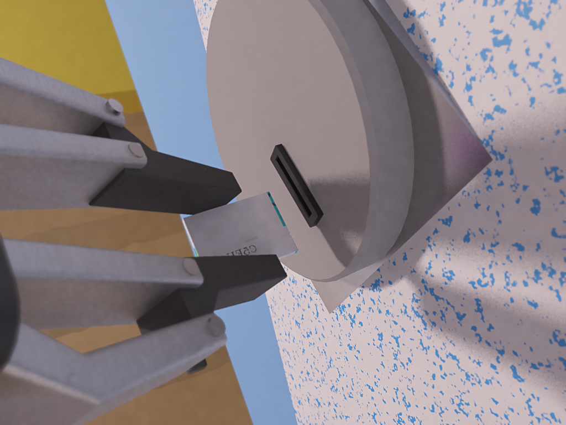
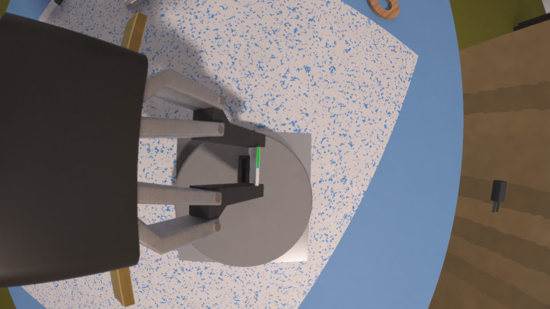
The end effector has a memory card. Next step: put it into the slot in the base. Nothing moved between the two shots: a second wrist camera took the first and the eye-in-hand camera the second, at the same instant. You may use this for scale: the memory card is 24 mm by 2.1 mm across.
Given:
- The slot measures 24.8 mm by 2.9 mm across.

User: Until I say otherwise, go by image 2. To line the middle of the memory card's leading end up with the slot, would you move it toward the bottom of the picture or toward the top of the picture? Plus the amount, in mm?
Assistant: 9 mm down

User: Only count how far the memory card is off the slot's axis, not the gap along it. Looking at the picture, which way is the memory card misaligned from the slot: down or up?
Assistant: Up

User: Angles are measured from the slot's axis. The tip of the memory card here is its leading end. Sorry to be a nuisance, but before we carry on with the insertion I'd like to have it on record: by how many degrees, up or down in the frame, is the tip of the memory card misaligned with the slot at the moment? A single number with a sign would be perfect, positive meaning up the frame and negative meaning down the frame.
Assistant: +3°

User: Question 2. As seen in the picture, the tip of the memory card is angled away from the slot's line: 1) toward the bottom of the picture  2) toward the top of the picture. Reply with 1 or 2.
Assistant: 2

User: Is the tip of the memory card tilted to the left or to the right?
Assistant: The tip is tilted to the left.

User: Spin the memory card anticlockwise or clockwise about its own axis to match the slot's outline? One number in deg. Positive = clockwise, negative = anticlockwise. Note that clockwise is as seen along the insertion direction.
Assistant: -1
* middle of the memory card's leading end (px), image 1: (283, 221)
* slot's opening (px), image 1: (292, 186)
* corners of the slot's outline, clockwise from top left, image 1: (277, 156), (311, 213), (308, 217), (275, 160)
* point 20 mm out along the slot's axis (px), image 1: (242, 202)
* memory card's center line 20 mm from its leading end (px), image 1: (229, 239)
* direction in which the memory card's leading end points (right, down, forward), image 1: [0.89, -0.29, 0.36]
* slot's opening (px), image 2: (243, 175)
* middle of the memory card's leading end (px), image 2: (252, 163)
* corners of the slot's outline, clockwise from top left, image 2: (242, 159), (246, 159), (245, 191), (241, 191)
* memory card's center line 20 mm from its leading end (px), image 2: (255, 165)
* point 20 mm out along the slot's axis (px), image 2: (244, 176)
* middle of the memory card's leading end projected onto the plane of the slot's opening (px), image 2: (251, 163)
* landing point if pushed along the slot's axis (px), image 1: (300, 215)

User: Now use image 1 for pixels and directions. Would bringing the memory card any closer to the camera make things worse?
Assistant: No
